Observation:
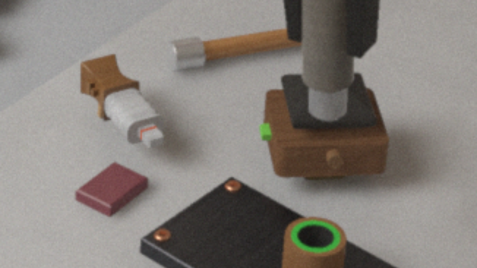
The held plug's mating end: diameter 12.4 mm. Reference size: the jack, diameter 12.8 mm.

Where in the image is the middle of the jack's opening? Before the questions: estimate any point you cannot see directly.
(315, 236)

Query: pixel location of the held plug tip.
(327, 113)

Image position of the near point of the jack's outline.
(314, 248)

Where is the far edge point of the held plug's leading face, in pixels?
(328, 106)

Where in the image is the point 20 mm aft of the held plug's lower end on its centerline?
(328, 61)

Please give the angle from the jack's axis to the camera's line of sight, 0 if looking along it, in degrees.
51

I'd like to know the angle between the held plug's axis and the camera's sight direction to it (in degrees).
55

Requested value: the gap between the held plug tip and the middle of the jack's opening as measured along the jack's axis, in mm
51.1

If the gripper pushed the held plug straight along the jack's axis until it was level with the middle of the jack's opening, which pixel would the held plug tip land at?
(315, 236)

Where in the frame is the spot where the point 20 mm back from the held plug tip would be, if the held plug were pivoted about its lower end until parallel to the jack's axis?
(333, 62)

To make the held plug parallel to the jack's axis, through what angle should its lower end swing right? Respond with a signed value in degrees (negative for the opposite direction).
-4

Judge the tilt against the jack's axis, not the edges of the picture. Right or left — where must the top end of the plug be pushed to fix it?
It must be pushed to the right.
